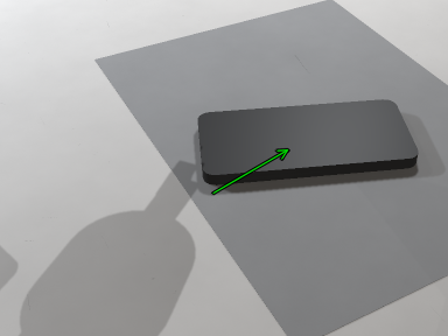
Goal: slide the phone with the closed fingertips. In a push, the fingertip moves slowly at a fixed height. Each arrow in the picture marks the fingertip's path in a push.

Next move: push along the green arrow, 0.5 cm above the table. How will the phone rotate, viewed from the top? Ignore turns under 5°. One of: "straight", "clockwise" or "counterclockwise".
clockwise
